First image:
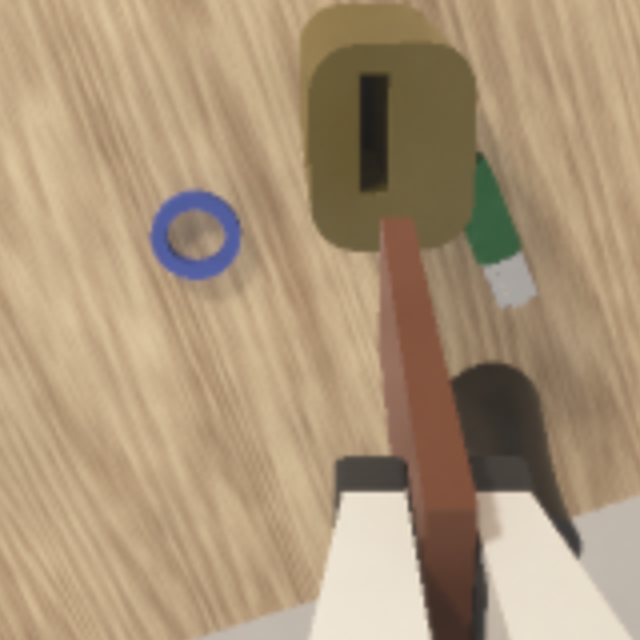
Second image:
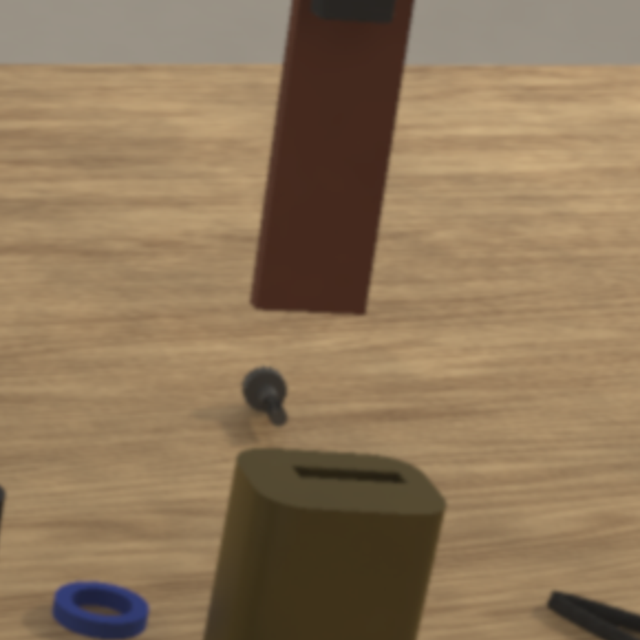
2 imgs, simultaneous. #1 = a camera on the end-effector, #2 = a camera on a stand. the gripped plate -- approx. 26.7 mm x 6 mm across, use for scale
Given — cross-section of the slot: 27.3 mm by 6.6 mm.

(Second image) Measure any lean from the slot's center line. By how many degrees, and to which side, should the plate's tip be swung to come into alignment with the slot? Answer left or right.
2 degrees, left

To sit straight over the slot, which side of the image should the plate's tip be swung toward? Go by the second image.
Left

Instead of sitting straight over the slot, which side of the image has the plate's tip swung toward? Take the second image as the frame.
Right

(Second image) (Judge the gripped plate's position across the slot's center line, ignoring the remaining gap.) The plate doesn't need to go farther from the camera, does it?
Yes, it does.

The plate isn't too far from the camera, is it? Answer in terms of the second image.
No, it isn't.

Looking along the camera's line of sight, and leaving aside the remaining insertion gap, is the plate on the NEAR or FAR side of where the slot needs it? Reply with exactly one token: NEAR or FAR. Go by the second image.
NEAR

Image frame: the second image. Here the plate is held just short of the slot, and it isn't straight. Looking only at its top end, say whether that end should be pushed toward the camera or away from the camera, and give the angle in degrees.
Toward the camera, 2°

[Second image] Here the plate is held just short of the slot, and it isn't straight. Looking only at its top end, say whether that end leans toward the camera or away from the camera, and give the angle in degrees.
Away from the camera, 2°

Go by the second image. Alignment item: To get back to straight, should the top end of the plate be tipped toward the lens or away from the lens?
The top end should be tipped 2° toward the lens.

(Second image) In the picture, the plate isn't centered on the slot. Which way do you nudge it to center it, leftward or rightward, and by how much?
Rightward, 17.6 mm

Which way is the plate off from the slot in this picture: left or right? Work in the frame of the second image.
left
